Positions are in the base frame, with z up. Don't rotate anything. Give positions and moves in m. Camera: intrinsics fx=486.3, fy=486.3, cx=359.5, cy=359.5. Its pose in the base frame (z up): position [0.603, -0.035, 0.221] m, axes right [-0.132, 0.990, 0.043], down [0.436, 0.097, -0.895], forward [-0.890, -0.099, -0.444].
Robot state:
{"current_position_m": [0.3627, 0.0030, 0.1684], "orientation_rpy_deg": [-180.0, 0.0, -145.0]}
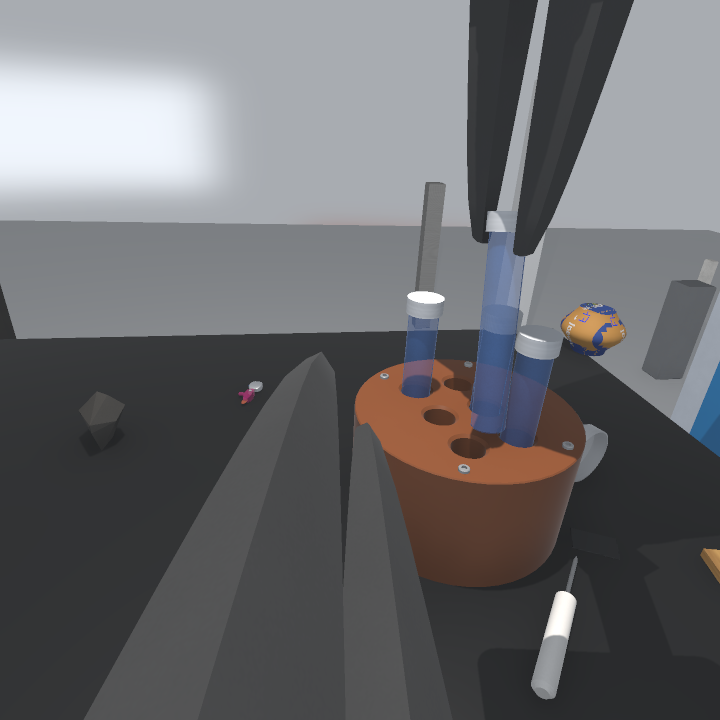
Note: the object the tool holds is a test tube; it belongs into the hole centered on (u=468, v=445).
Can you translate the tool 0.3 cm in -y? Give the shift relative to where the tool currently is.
[0.0000, -0.0030, 0.0000]
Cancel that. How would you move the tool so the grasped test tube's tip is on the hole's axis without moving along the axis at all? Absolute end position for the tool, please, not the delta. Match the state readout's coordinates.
[0.3708, -0.0064, 0.1684]
